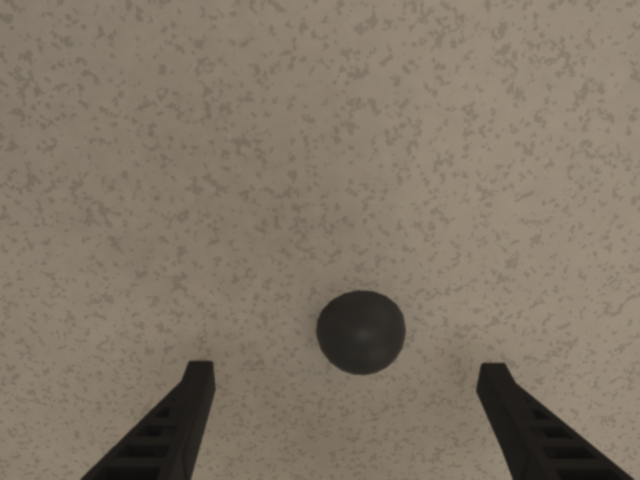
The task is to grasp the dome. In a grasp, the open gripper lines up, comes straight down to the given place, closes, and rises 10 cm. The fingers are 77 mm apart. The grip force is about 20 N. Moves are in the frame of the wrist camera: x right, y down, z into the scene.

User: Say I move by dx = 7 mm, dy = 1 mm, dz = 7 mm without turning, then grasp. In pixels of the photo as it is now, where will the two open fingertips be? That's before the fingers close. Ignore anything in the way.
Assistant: (242, 372) and (493, 374)

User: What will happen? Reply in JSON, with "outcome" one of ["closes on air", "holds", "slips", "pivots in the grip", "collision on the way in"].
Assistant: {"outcome": "closes on air"}

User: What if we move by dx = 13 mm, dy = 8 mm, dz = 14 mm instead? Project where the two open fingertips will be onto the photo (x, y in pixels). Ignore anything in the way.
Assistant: (264, 386) and (502, 388)

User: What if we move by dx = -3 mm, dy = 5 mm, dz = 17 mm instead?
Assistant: (217, 374) and (451, 375)

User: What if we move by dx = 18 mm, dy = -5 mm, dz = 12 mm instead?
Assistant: (278, 349) and (520, 351)
